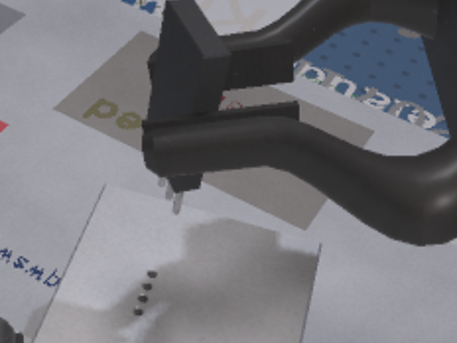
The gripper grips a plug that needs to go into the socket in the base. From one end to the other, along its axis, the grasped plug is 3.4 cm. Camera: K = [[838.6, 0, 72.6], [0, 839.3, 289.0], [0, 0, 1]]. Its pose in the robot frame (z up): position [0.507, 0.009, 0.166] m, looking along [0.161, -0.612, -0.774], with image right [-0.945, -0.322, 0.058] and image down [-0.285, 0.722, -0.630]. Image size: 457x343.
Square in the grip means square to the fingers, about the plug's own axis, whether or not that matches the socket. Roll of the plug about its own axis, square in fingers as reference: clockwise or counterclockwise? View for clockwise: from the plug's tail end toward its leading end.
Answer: counterclockwise
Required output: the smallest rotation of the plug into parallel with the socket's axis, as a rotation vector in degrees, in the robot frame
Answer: [0, 0, 0]
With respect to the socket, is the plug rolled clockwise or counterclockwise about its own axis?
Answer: counterclockwise
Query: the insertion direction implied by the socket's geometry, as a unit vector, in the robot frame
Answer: [0.00, 0.00, -1.00]
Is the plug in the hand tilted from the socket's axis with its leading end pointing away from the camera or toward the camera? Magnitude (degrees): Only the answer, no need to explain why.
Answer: 0°
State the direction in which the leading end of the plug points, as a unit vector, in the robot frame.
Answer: [0.00, 0.00, -1.00]
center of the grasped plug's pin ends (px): (165, 190)
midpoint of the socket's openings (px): (145, 292)
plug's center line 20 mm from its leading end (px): (183, 100)
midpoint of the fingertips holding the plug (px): (148, 109)
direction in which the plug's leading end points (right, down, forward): [-0.06, 0.63, 0.77]
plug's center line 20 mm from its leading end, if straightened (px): (183, 100)
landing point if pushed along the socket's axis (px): (145, 292)
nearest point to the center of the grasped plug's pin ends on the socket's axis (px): (165, 190)
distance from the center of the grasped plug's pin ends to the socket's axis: 0.1 mm
